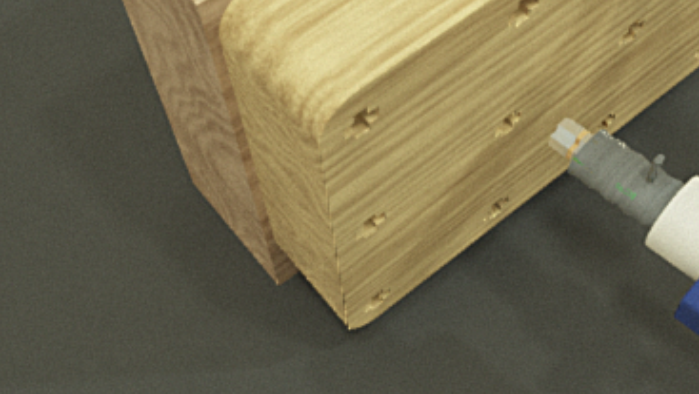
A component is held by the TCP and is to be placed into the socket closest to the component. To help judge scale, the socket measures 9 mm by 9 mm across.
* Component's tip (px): (558, 131)
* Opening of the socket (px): (508, 123)
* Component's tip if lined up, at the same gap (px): (537, 152)
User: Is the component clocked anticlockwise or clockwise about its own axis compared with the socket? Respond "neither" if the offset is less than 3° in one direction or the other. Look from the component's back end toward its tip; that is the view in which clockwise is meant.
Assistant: Clockwise
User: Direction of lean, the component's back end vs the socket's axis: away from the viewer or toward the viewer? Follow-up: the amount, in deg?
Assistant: Away, 2°
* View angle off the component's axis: 75°
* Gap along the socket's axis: 11.4 mm
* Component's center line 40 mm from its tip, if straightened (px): (670, 239)
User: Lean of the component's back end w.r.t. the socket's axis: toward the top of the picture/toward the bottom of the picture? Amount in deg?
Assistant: Up, 9°
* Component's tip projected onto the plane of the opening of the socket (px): (528, 102)
